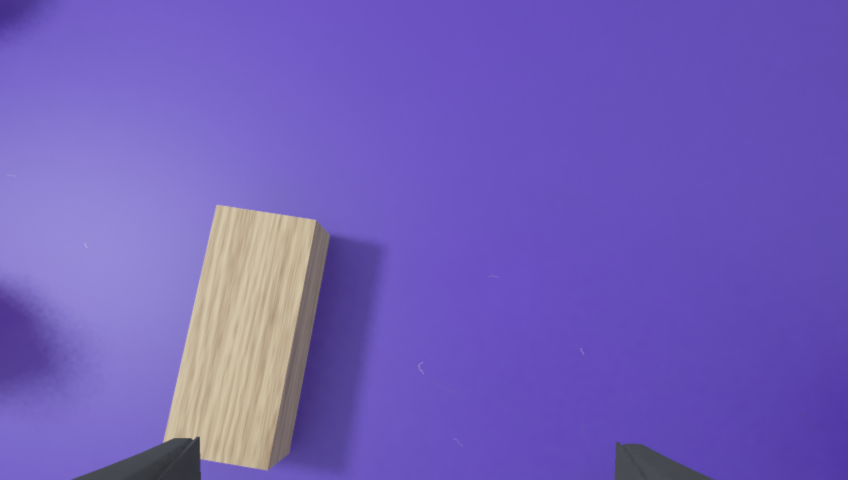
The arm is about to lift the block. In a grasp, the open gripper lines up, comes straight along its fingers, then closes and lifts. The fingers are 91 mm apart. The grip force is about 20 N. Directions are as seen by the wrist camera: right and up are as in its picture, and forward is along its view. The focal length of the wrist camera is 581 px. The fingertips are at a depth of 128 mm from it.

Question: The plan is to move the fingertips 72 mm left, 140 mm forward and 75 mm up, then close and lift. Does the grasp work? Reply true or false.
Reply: false
